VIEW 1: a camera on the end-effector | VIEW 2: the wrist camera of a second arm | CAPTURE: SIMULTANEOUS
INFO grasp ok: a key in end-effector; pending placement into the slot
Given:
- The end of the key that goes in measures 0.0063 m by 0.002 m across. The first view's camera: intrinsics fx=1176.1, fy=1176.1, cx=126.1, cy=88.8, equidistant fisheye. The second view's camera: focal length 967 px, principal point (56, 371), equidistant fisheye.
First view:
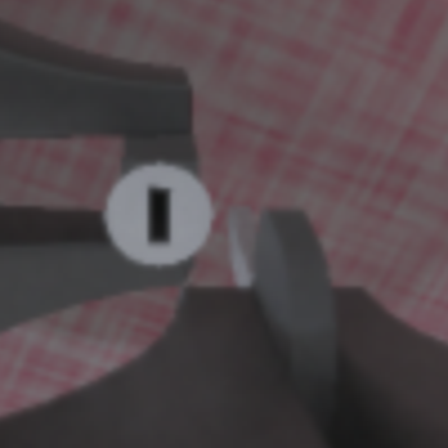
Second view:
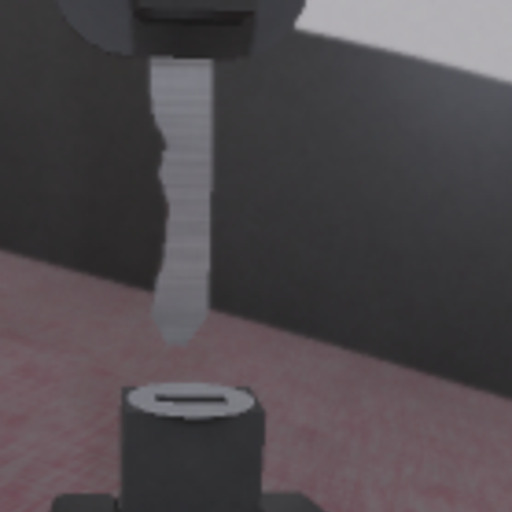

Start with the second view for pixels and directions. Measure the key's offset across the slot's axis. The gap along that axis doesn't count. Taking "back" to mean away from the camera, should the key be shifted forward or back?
forward

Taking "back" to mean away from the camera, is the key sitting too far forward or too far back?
too far back

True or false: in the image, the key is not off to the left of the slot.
False
